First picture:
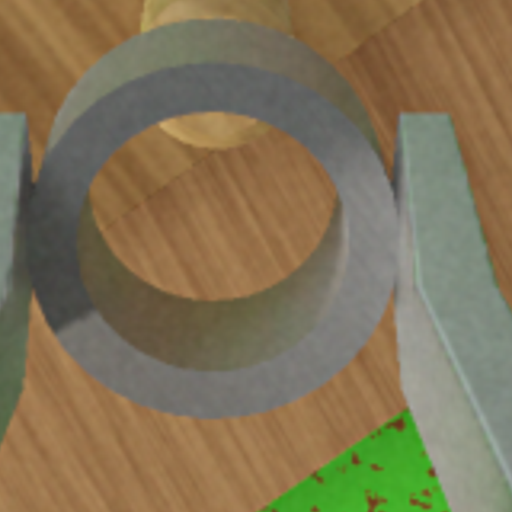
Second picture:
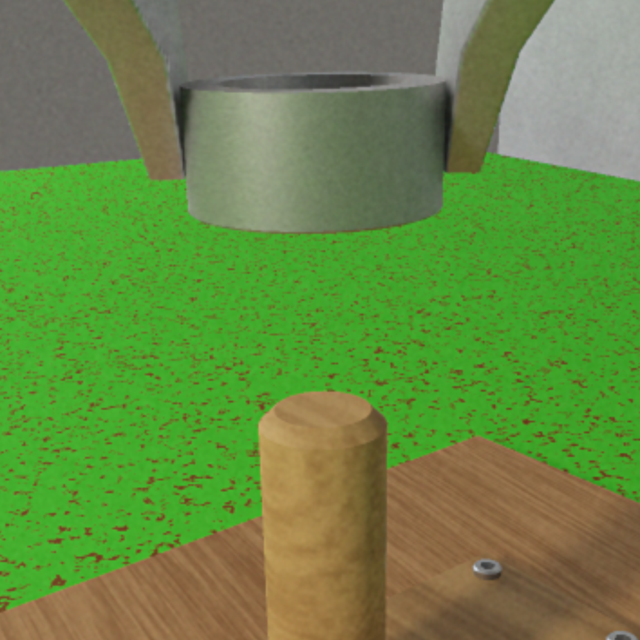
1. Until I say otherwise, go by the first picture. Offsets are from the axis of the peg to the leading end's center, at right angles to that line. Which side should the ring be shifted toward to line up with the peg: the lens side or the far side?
the lens side
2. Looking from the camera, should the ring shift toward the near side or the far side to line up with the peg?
Near side
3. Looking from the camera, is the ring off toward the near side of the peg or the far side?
Far side
